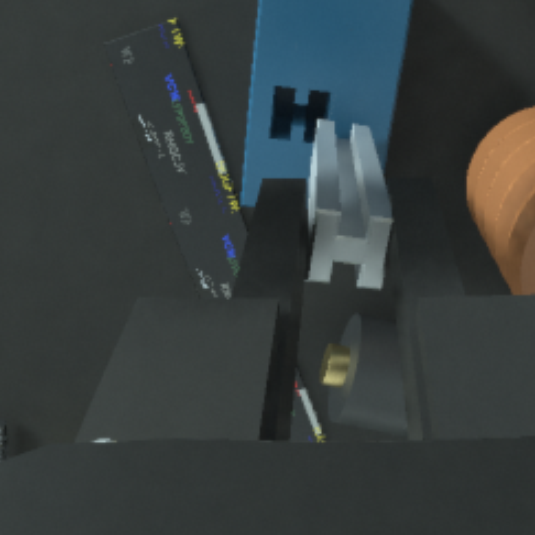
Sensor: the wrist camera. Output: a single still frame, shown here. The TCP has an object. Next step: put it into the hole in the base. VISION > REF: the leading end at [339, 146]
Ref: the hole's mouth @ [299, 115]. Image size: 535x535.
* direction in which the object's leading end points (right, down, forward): [-0.02, -0.37, 0.93]
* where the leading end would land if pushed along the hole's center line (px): [339, 141]
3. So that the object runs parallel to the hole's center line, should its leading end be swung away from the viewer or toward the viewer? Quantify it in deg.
toward, 6°
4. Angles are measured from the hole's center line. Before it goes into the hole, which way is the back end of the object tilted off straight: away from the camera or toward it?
The back end is tilted 6° toward the camera.
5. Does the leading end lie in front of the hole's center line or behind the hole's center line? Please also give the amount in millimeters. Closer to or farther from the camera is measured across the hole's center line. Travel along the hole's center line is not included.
behind, 7 mm
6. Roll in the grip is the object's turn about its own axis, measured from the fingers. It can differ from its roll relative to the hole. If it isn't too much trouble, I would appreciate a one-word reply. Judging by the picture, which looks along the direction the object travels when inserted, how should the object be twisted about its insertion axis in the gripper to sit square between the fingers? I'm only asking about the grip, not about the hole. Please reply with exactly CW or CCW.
CCW
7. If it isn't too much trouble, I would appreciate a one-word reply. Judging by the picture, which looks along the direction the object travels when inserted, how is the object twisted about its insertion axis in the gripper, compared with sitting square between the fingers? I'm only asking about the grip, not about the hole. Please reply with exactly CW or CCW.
CW
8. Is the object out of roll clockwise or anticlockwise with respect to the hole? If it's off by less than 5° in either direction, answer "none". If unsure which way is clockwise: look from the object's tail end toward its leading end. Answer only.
none
